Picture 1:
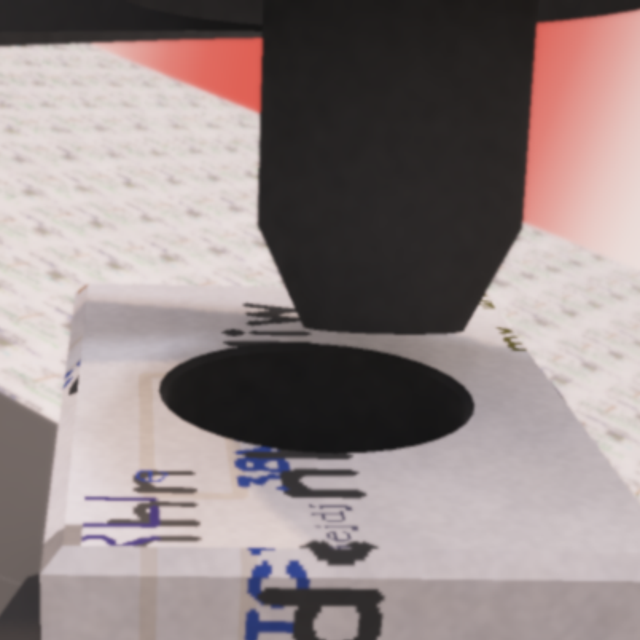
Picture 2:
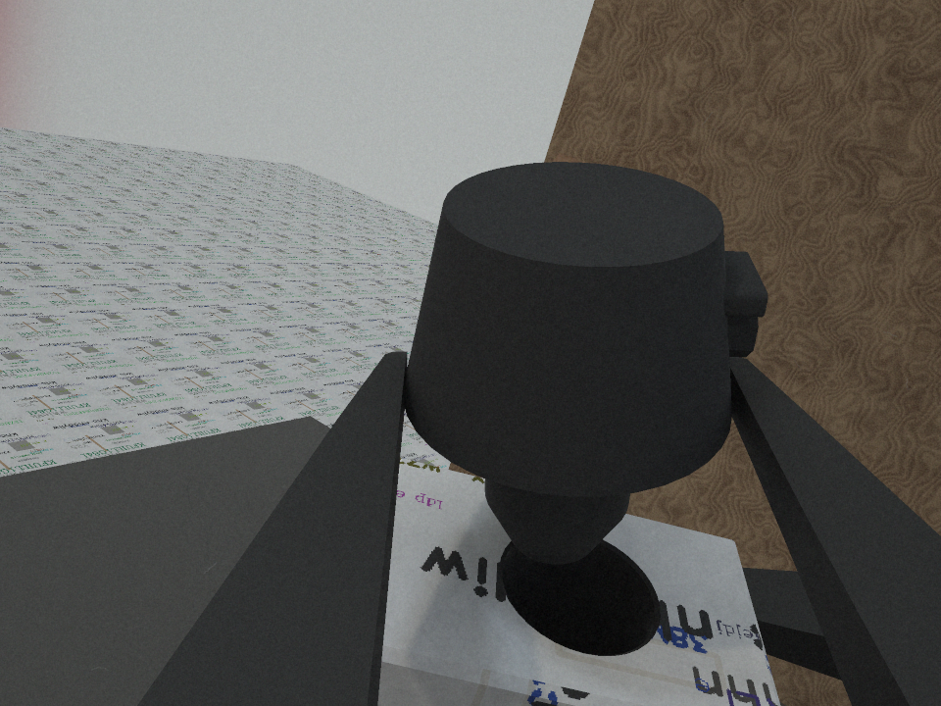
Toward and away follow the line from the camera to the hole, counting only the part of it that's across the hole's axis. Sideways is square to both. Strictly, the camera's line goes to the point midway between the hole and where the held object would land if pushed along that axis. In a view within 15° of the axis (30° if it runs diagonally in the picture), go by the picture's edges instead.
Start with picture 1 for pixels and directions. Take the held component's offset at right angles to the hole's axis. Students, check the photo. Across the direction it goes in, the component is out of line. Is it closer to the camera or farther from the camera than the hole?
Farther
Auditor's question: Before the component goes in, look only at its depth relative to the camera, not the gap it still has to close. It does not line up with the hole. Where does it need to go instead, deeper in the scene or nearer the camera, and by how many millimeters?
Nearer the camera, 6 mm
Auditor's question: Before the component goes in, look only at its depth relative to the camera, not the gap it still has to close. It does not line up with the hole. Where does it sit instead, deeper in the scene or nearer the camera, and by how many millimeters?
Deeper in the scene, 6 mm
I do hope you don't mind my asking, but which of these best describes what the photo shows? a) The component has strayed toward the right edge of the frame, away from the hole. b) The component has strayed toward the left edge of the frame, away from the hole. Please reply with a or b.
a
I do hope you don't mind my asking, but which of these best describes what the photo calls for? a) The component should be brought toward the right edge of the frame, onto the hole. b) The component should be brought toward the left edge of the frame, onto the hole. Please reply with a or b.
b
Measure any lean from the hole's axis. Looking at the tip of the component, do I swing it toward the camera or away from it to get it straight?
Away
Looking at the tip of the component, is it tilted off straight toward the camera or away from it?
Toward
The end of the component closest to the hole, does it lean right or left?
It leans right.
